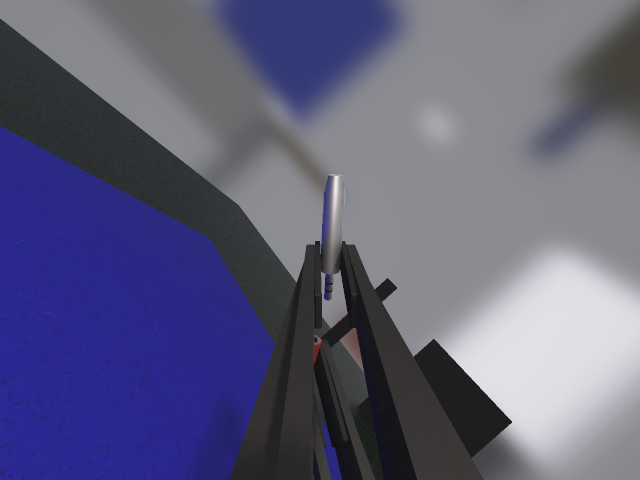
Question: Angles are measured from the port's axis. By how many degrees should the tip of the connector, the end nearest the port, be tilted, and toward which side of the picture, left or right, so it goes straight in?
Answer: 11° to the left

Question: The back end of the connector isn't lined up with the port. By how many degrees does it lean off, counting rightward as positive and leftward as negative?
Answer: -11°

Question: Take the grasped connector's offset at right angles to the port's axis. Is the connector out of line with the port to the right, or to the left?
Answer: right

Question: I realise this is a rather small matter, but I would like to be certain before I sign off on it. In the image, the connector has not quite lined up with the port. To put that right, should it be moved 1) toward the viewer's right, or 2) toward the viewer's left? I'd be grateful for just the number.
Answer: 2
